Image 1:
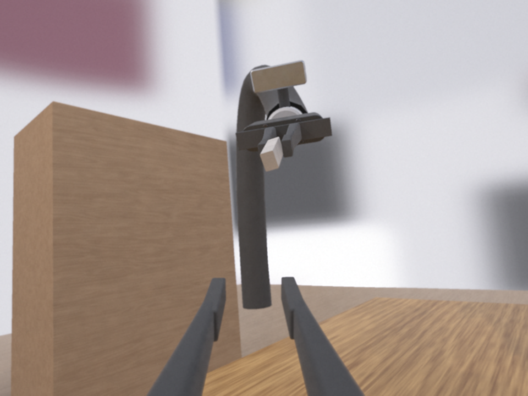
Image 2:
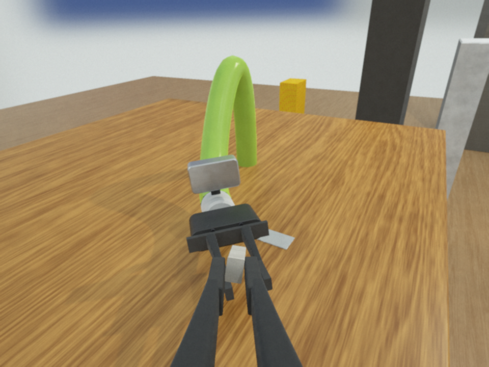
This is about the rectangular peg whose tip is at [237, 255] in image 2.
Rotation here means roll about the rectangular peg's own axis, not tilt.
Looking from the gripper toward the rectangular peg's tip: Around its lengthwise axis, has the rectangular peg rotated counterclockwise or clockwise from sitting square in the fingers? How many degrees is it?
9° clockwise
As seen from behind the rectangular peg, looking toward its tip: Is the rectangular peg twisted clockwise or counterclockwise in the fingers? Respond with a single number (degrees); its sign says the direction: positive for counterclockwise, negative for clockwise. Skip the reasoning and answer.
-9
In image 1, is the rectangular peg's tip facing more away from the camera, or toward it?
Toward
